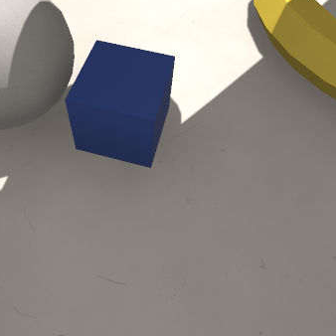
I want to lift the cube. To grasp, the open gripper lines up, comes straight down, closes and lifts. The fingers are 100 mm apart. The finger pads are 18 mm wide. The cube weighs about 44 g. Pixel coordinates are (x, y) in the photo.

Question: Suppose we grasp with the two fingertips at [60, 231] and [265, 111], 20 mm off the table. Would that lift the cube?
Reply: No
